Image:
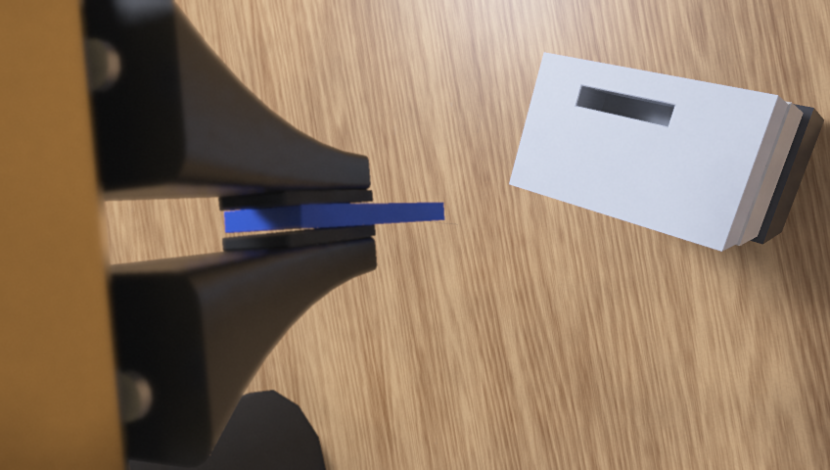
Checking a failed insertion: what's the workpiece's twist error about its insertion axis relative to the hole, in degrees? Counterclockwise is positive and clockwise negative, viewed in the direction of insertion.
20.7°
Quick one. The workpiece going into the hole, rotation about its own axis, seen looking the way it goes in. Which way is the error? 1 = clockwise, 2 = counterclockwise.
2
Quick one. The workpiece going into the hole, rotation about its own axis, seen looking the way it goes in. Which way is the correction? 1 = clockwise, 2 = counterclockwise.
1
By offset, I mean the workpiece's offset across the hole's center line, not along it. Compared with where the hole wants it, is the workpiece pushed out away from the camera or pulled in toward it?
Pushed out
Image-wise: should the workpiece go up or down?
Up
